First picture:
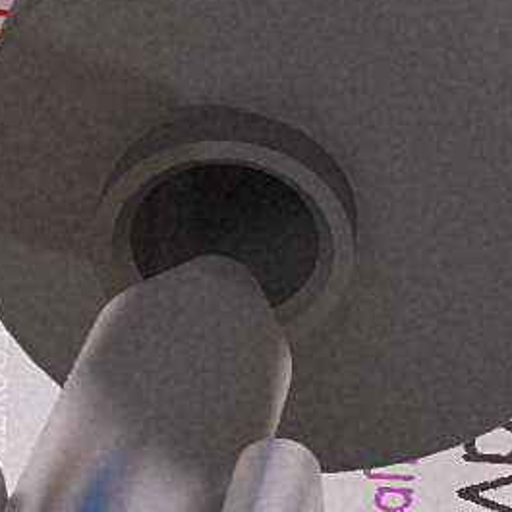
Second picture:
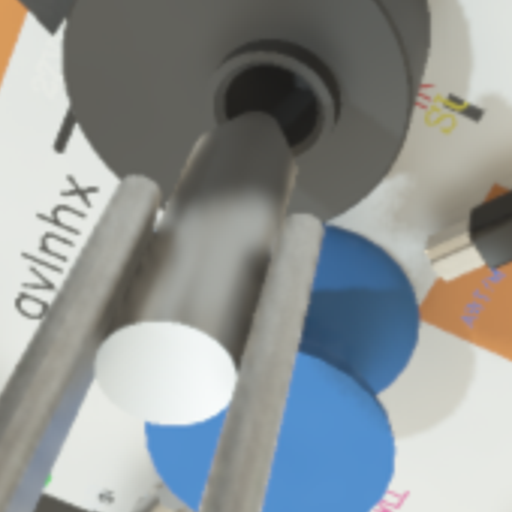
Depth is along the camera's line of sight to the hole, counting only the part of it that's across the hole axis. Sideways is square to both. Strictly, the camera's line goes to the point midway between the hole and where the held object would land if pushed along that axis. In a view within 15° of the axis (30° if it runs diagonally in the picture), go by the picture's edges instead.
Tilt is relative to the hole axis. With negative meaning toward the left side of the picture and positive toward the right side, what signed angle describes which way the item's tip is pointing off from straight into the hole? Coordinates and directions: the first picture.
+5.6°
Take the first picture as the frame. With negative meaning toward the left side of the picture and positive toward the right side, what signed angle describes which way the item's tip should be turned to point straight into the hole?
-5.6°
